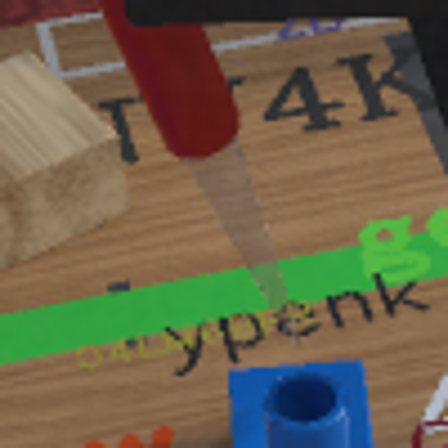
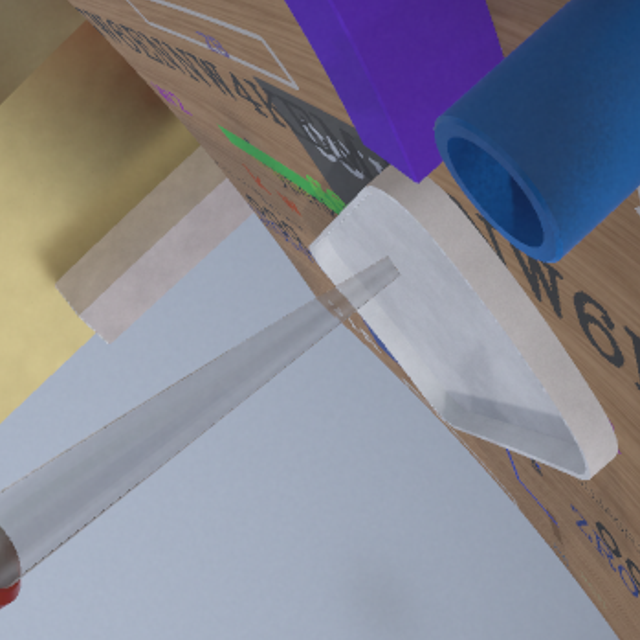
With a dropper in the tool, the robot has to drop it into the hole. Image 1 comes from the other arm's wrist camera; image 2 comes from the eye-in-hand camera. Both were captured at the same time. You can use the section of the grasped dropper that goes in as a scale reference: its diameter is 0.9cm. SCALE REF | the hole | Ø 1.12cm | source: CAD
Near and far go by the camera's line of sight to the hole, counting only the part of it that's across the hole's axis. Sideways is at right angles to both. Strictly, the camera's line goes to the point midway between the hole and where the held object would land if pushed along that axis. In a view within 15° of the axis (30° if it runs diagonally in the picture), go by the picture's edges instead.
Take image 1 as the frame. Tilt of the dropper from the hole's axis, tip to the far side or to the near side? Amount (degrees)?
Far side, 8°
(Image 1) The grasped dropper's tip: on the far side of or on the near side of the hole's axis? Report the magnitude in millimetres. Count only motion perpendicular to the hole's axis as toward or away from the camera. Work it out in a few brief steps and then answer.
Image 1: tip at (298, 343), hole at (305, 399)
Image 2: tip at (394, 265), hole at (495, 192)
Let g be the gap along the axis, d the offset away from image 1's camera, and s the offset to the right in image 1
s ≈ -0.4 mm
In image 1 it looks 9.4 mm out along the axis: 0.72 g + 0.69 d = 9.4
In image 2 it looks 10.8 mm out along the axis: 0.94 g - 0.29 d - 0.2 s = 10.8
Solving: g = 11.8 mm, d = 1.3 mm
So: Far side, 1.3 mm
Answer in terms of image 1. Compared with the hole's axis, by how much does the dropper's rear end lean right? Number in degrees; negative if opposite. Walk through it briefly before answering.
Tip at (298, 343)
50 mm back along its center line: (202, 130)
If it were straight, that would be at (276, 85)
The difference has a component of 77.2 px left
At about 6.8 px/mm, that's 77.2 / 6.8 = 11.4 mm
Its rear end leans asin(11.4 / 50) = 13° that way, so its tip points right
So: -13
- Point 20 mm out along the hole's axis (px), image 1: (297, 311)
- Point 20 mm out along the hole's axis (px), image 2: (332, 336)
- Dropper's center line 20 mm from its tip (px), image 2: (211, 392)
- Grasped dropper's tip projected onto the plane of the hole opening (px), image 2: (489, 180)
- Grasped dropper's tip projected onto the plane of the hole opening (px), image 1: (302, 395)
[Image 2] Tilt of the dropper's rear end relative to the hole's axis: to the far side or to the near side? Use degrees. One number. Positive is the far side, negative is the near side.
14
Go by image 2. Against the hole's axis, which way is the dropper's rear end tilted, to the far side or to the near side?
Far side
